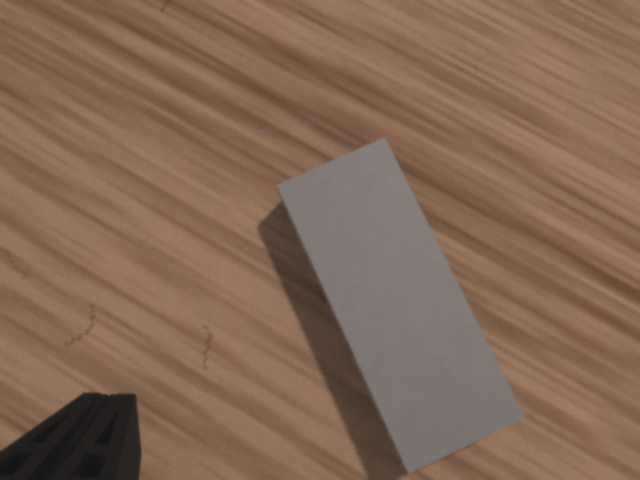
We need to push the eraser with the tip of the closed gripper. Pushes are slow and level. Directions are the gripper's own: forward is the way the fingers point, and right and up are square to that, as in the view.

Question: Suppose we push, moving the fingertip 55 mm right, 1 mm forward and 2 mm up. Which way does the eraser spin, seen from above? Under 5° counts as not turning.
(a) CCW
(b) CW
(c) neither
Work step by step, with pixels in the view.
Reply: The push goes from (113, 423) to (438, 415).
In the view, it goes mostly right.
The center of mass is at (392, 299).
The push's line passes below the center of mass.
Pushing right, below the center of mass, turns it counterclockwise.
Answer: a
